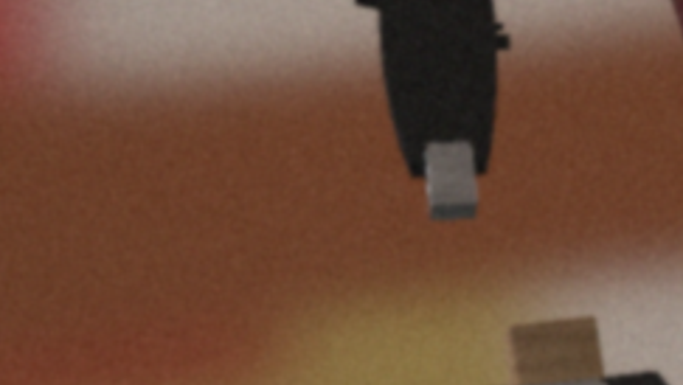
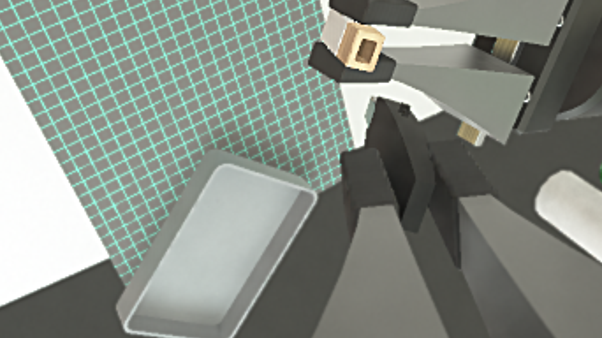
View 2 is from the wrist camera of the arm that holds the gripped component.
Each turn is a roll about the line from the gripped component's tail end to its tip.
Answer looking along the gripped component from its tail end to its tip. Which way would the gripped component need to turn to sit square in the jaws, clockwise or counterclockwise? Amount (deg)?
22.0° counterclockwise
